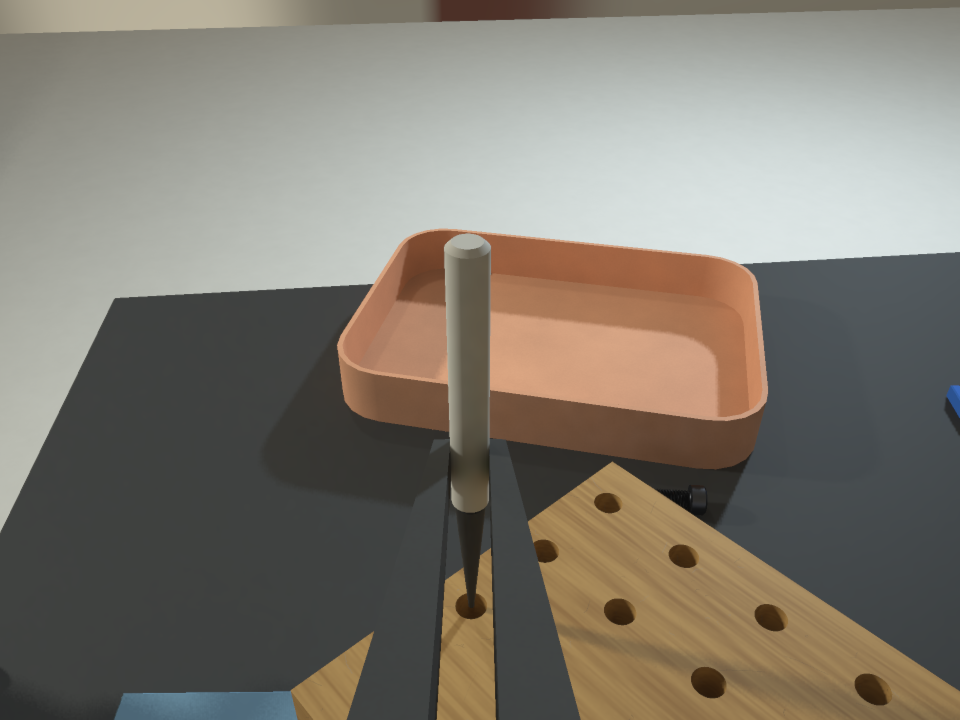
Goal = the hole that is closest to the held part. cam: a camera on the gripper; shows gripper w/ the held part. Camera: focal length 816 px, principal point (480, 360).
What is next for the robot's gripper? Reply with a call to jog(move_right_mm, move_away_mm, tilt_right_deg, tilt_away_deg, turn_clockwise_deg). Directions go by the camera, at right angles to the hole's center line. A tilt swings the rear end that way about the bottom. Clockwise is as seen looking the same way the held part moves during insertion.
jog(0.0, 0.1, 0, 0, 0)
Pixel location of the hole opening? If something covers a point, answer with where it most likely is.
(471, 605)
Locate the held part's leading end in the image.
(471, 605)
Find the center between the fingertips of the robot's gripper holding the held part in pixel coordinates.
(469, 454)
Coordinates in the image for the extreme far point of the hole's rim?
(471, 592)
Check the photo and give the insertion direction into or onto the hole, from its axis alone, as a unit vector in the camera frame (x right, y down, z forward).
[0.00, 0.81, 0.59]
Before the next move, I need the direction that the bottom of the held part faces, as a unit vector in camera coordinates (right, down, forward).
[0.00, 0.81, 0.59]
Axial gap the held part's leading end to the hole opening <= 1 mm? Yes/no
yes
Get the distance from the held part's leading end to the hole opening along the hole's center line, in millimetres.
0 mm
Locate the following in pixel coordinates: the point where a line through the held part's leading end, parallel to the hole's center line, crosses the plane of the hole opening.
(471, 606)
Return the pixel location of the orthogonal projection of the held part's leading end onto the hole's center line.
(471, 605)
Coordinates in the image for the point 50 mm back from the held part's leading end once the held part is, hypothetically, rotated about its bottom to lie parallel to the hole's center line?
(469, 423)
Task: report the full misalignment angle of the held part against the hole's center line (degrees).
0.0°
